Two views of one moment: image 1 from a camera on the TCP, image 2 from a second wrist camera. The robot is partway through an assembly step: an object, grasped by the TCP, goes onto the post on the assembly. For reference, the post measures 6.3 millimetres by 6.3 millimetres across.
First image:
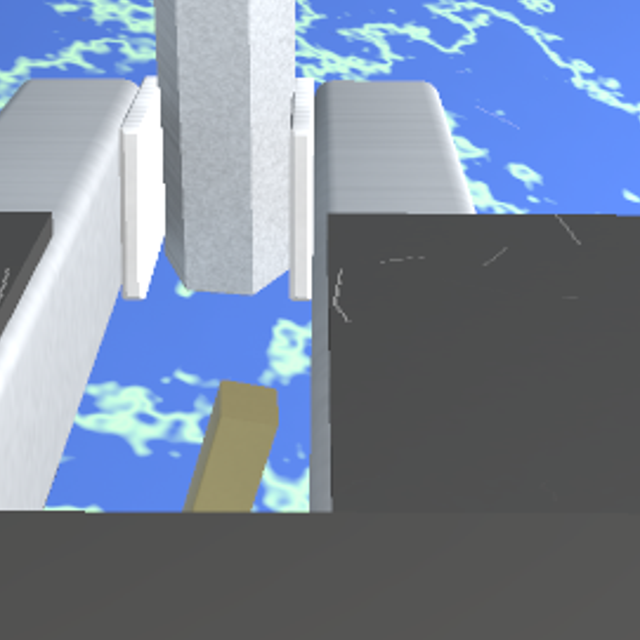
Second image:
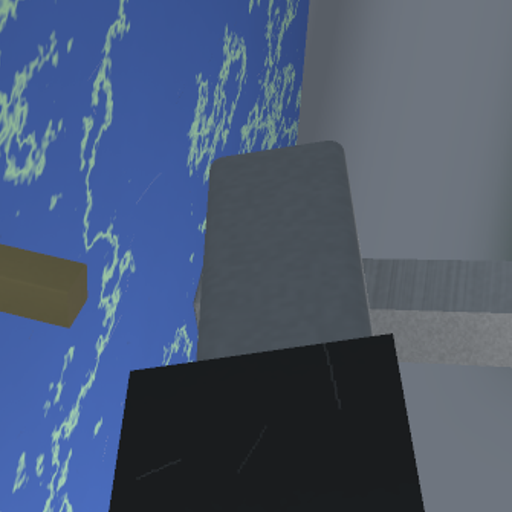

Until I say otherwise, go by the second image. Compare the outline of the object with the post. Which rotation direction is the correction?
Clockwise
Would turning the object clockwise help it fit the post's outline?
Yes.
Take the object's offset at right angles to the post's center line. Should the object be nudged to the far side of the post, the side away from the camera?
Yes
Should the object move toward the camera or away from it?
away
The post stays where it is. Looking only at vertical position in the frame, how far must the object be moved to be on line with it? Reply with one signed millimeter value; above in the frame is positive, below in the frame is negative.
-2.9 mm
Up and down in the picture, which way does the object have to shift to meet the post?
Down
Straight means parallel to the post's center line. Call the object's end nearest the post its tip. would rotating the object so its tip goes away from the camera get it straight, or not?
no
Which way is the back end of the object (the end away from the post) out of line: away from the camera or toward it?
Toward it
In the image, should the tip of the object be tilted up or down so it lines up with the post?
up
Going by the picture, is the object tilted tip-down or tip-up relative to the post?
tip-down
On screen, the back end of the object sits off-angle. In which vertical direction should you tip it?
Down
